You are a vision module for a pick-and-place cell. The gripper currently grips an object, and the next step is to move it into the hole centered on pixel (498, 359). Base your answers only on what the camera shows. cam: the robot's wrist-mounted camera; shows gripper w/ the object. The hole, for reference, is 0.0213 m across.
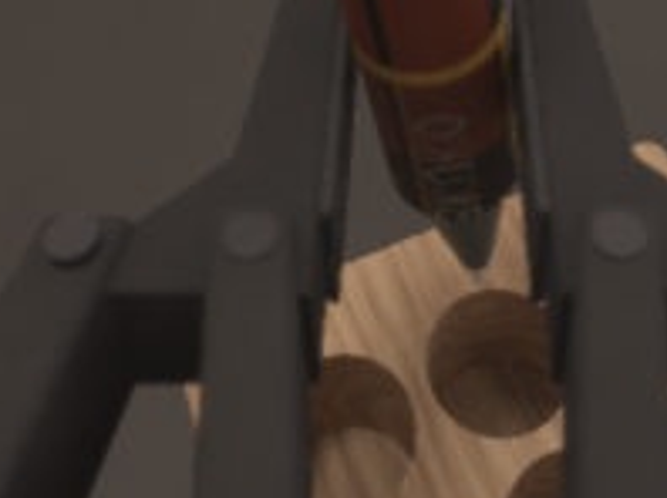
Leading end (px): (480,280)
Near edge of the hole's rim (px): (496,438)
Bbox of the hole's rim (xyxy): [425, 288, 571, 438]
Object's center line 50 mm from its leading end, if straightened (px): (485,65)
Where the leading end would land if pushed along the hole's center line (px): (480,298)
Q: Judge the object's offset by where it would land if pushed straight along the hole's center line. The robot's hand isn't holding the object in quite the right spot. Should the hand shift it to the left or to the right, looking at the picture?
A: It should shift it to the right.
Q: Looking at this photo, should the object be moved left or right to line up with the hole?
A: It should be moved right.
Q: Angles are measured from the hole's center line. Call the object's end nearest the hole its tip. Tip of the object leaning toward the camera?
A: No
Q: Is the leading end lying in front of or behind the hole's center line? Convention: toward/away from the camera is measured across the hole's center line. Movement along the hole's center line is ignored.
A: Behind
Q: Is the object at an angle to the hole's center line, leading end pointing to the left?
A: No
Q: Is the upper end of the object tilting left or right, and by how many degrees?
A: Left, 6 degrees
